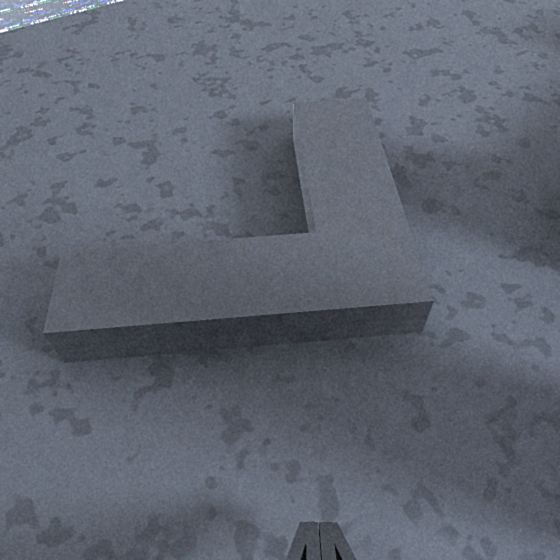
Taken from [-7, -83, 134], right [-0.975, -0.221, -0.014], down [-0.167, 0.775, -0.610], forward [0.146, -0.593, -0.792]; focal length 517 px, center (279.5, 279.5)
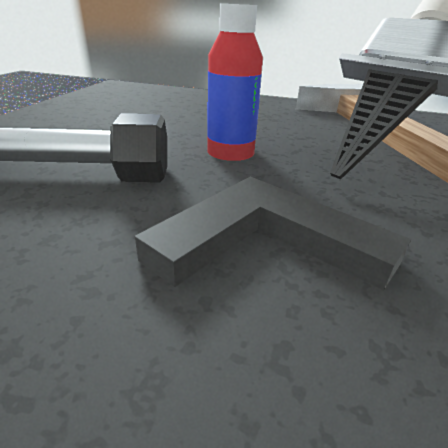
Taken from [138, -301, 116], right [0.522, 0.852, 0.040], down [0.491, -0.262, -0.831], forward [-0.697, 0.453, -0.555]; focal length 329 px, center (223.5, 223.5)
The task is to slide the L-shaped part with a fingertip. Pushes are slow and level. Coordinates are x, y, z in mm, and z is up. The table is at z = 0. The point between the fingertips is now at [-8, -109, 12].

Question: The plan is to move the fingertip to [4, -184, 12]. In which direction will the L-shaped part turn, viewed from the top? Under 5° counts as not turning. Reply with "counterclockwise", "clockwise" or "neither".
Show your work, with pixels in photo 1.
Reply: The push goes from [318, 532] to [325, 263].
In photo 1, it goes mostly up.
The center of mass is at [285, 240]. Projected to the push's height, it's at [285, 233].
The push's line passes right of the center of mass.
Pushing up, right of the center of mass, turns it counterclockwise.
Answer: counterclockwise

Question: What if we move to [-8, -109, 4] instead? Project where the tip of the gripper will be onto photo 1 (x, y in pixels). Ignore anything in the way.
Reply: [316, 540]

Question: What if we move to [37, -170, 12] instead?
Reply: [207, 280]
